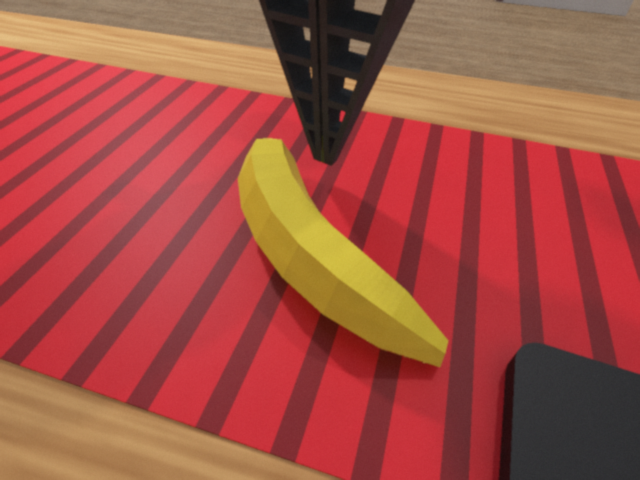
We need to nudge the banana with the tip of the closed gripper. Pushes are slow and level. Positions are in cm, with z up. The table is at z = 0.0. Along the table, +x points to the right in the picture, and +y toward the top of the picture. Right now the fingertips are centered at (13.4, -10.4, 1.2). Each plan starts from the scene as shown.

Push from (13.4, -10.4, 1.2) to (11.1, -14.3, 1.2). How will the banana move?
It slides, and turns counterclockwise by about 20° (seen from above).

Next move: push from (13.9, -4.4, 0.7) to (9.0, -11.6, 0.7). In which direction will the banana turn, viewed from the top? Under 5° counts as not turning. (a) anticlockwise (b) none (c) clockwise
a

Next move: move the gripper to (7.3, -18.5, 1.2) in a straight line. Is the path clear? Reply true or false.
false
